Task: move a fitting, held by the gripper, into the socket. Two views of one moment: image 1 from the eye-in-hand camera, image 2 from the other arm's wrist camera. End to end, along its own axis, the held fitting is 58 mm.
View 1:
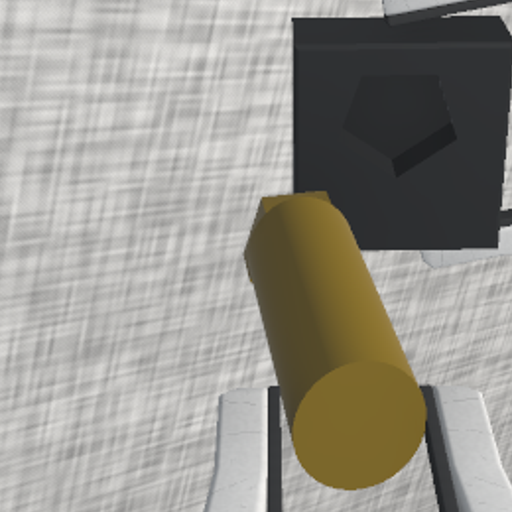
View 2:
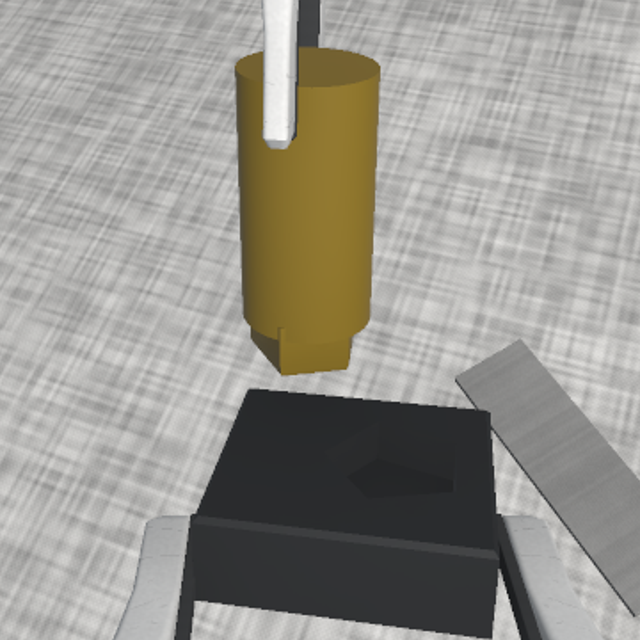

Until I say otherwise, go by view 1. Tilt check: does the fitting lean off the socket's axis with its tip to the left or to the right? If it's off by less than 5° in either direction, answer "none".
Left
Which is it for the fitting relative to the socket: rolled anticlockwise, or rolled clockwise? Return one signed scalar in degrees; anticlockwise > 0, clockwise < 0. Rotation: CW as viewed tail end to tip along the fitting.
1
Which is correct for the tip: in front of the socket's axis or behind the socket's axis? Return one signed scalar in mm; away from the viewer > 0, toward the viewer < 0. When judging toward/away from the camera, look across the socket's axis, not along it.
16
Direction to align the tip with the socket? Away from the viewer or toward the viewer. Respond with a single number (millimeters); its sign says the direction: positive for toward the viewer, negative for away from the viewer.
16
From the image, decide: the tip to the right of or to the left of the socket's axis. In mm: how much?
Left, 24 mm
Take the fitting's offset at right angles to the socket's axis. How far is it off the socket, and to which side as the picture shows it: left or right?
24 mm to the left
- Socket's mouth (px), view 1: (398, 122)
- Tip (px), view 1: (293, 230)
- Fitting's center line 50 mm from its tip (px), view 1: (348, 393)
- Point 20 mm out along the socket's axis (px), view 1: (410, 169)
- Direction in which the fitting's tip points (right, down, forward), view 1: [-0.16, -0.37, 0.91]
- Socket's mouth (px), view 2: (396, 459)
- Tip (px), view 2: (306, 346)
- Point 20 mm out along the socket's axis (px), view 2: (402, 358)
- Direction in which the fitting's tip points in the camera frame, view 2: [0.01, 0.89, 0.46]
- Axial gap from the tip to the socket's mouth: 10 mm
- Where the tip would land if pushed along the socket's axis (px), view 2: (305, 390)
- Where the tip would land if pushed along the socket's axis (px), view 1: (292, 206)
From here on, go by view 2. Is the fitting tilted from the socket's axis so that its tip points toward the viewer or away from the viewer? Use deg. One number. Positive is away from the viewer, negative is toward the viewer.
9
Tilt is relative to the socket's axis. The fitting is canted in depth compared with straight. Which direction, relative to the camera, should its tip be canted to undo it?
Toward the camera
